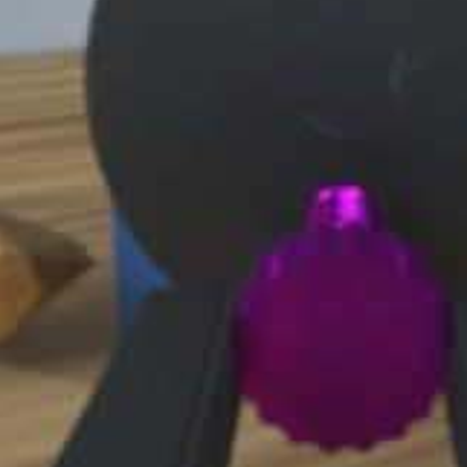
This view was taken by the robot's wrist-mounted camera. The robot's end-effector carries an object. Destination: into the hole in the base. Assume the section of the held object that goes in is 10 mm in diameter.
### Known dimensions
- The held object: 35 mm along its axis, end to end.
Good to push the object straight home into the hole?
Yes. It's lined up and straight, so push it straight in.
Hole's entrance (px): [342, 216]
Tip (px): [342, 217]
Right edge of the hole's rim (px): [378, 217]
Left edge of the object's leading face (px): [310, 216]
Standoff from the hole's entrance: 0.2 mm
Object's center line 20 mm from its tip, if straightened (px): [341, 284]
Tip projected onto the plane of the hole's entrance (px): [342, 216]
